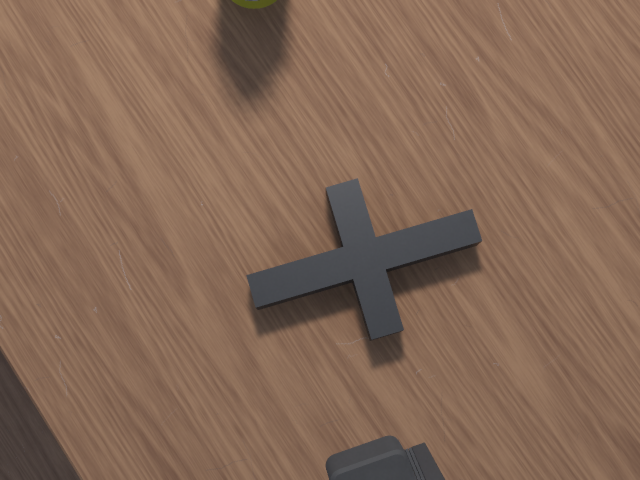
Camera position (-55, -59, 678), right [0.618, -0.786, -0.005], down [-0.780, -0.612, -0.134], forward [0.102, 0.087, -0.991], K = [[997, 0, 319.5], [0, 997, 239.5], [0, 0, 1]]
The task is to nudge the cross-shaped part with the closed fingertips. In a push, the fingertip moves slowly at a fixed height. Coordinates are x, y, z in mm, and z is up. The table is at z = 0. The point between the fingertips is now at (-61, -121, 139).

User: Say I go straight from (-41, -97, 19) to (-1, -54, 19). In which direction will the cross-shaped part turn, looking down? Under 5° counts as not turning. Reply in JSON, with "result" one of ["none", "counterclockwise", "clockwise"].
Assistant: {"result": "none"}
